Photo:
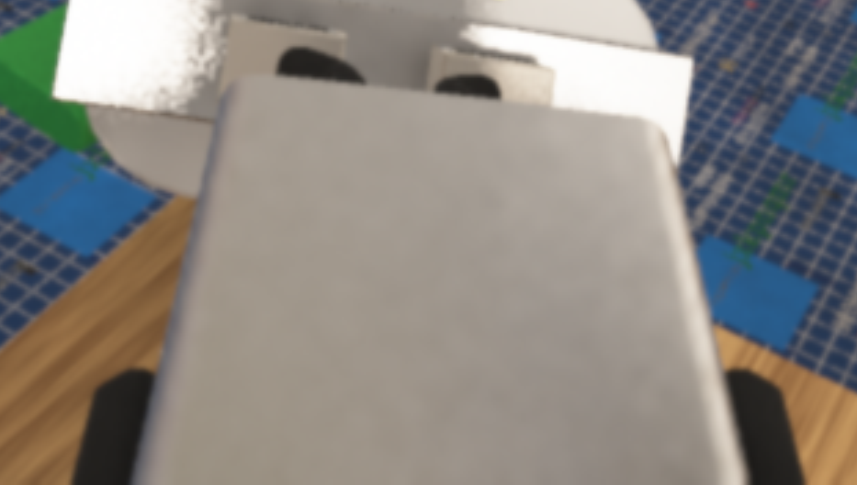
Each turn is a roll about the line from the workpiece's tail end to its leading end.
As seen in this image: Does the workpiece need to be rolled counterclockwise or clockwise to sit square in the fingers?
counterclockwise
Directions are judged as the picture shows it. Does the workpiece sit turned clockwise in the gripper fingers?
yes
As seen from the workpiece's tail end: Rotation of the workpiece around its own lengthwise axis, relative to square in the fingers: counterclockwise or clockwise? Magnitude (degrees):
clockwise, 7 deg
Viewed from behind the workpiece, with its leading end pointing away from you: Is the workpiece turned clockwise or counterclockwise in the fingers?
clockwise
